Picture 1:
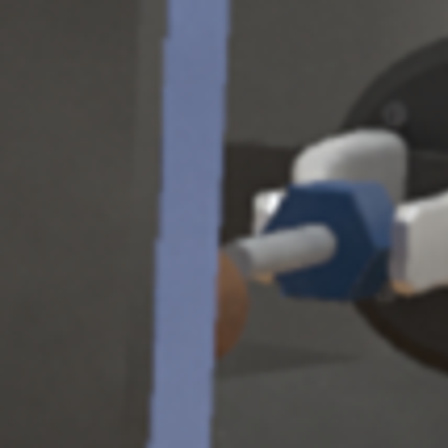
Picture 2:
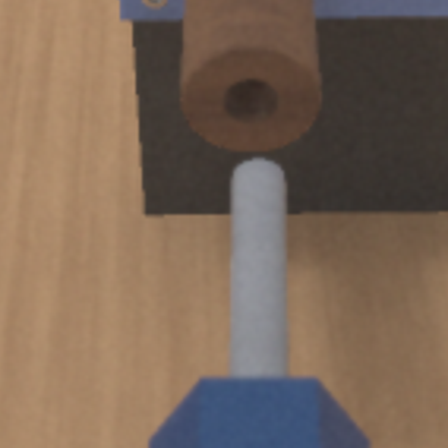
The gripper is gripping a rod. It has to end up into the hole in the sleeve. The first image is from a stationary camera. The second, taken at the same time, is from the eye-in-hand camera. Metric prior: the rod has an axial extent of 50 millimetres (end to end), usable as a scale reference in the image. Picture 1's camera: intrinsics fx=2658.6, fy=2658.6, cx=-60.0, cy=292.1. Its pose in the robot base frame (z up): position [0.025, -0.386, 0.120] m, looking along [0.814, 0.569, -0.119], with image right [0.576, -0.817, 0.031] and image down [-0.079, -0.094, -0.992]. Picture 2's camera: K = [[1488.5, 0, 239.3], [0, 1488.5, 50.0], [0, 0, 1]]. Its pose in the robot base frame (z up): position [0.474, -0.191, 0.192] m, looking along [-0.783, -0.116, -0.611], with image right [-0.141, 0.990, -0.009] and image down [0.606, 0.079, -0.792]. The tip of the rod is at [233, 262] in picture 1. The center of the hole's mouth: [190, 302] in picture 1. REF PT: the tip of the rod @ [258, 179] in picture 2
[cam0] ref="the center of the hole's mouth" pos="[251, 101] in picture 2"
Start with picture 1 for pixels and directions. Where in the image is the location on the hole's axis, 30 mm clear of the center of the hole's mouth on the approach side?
[265, 283]

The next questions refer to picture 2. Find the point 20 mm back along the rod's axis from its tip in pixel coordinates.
[258, 316]

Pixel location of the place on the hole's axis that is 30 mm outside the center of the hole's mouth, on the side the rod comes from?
[255, 284]

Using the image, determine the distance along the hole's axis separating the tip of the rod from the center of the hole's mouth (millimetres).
18.0

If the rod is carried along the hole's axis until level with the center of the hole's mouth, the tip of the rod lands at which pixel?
[255, 76]

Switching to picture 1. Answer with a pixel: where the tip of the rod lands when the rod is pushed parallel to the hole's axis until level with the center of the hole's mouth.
[187, 273]

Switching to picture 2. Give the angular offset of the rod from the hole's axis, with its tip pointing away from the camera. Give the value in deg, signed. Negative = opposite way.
0

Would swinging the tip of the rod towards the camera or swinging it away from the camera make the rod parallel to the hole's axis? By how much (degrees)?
0 degrees
